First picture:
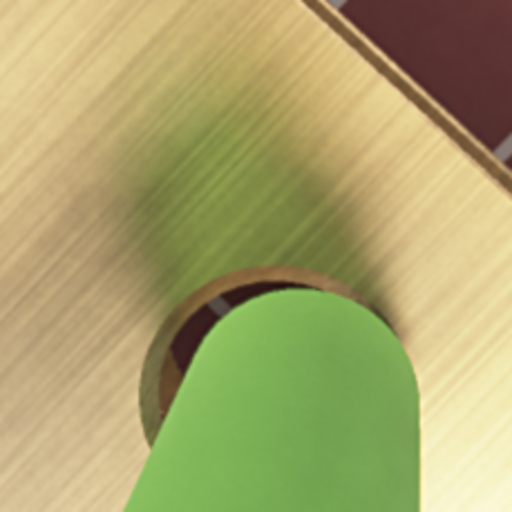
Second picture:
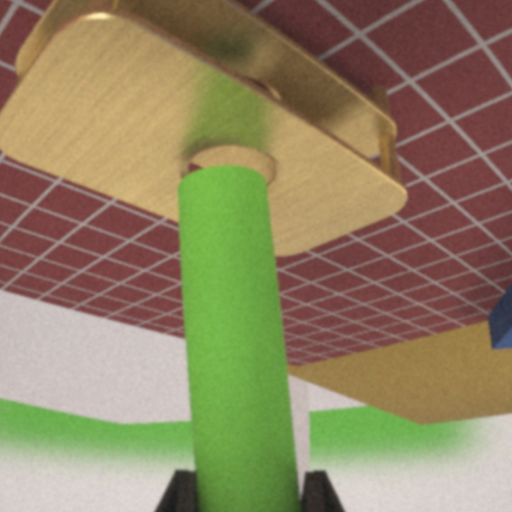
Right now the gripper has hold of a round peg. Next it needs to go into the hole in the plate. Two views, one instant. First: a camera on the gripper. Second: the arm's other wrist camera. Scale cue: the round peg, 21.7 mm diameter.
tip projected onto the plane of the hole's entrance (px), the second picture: (222, 176)
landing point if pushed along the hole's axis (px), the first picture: (301, 394)
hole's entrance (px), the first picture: (275, 398)
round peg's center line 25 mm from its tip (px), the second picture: (229, 284)
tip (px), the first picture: (302, 405)
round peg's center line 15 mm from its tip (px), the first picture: (291, 453)
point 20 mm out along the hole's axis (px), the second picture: (230, 248)
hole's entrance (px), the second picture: (232, 176)
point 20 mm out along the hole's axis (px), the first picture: (281, 479)
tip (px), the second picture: (222, 187)
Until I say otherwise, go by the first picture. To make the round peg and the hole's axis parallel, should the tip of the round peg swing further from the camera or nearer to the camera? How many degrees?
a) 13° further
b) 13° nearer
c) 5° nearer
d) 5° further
c
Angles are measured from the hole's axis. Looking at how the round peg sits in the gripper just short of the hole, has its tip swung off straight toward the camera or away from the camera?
Its tip has swung 5° away from the camera.
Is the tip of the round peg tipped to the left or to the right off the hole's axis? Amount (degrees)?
5° right
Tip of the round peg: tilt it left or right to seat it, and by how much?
Left by 5°
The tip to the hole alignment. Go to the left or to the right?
left
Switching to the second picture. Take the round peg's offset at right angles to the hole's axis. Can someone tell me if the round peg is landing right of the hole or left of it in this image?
It's landing left of it.
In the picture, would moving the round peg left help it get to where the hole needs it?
No
